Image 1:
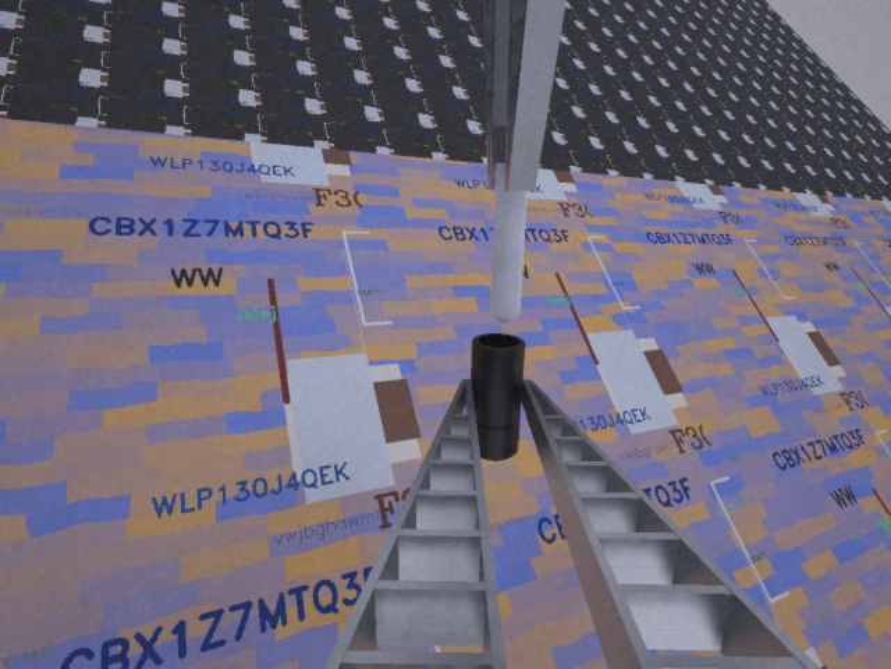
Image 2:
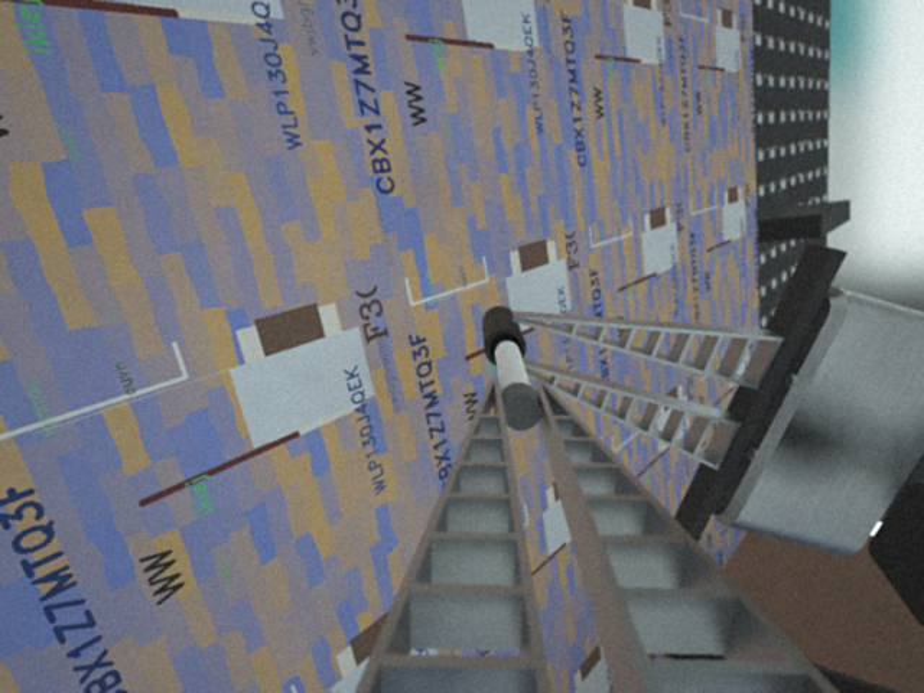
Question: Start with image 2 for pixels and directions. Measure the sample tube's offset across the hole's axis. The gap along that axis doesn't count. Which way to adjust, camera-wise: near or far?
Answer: Far.

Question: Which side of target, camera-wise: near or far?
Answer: Near.
